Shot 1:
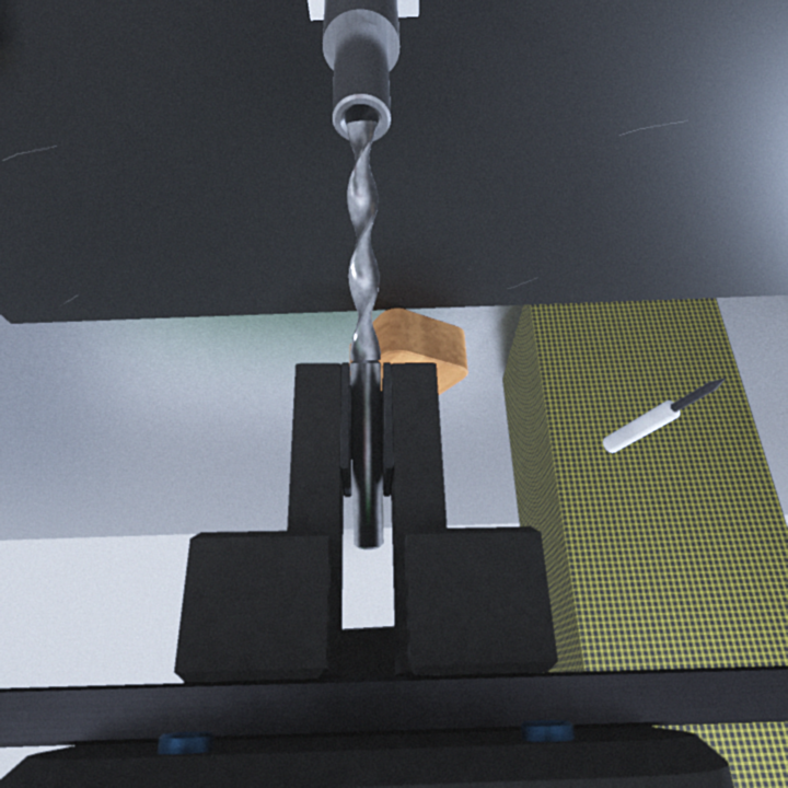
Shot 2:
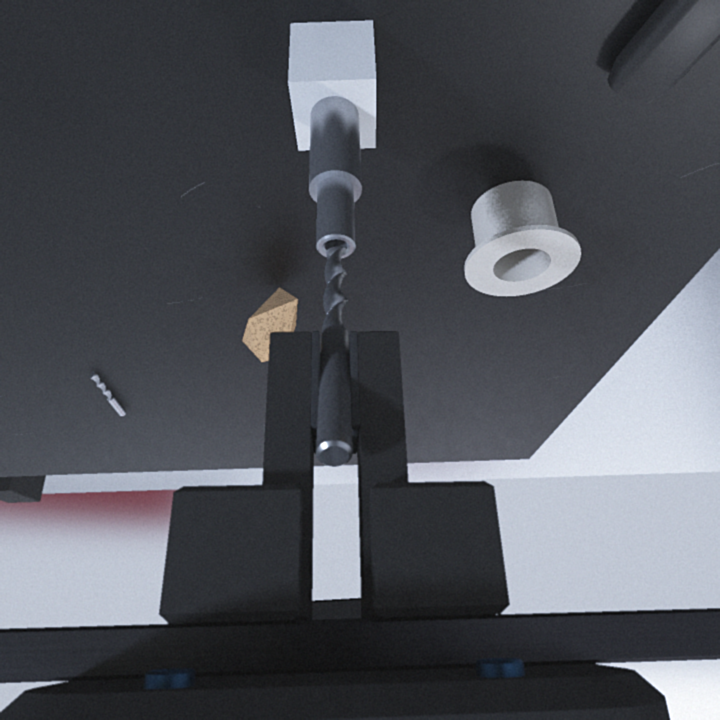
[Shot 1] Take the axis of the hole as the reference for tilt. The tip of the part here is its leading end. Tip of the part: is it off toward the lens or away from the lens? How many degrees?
Toward the lens, 29.1°
